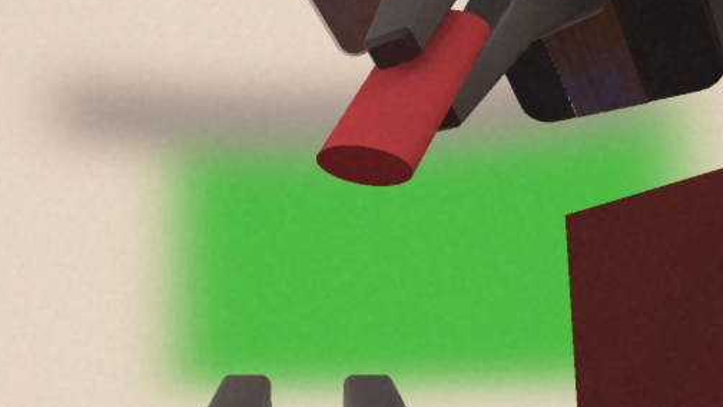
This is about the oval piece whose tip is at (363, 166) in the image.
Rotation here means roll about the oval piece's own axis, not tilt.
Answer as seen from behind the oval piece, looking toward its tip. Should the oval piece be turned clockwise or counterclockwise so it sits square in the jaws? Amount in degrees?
Clockwise, 19 deg
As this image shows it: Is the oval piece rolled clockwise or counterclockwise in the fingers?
Clockwise
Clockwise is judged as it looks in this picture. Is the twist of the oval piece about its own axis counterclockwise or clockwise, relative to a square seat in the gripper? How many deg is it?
Clockwise, 19 deg
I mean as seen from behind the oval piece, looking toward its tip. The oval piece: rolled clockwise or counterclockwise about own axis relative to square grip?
Counterclockwise
